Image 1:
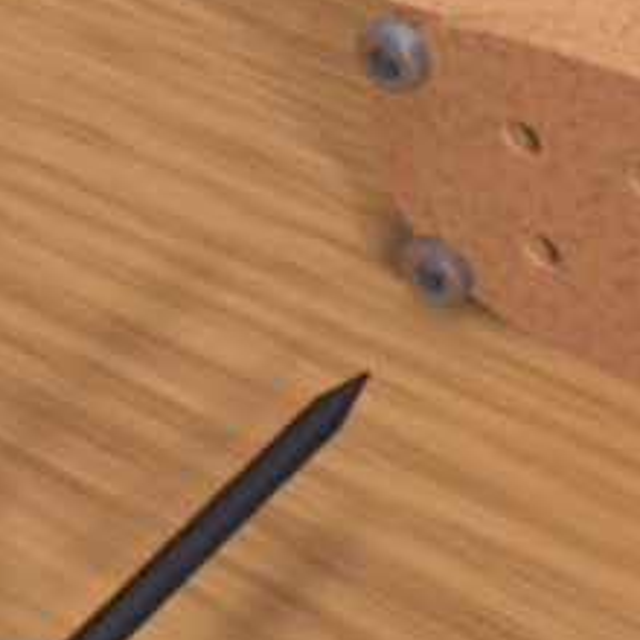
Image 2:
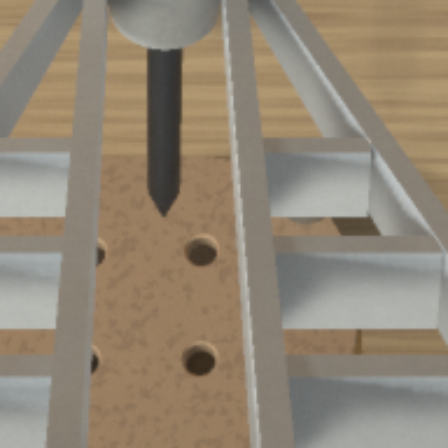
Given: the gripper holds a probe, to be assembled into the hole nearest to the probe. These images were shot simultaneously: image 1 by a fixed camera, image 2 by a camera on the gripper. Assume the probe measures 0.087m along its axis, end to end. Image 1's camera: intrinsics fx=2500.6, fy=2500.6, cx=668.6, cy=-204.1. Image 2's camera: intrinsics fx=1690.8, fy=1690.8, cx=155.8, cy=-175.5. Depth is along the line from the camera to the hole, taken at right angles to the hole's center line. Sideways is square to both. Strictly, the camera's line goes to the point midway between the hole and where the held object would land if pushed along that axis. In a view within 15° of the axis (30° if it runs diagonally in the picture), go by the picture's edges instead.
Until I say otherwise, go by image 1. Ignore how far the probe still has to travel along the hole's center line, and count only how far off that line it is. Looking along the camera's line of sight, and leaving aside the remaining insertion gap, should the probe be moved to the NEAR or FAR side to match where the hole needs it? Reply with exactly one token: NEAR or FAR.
NEAR

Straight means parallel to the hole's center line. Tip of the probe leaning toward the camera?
Yes

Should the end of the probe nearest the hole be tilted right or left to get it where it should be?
left

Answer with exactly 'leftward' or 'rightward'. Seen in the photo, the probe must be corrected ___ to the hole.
leftward
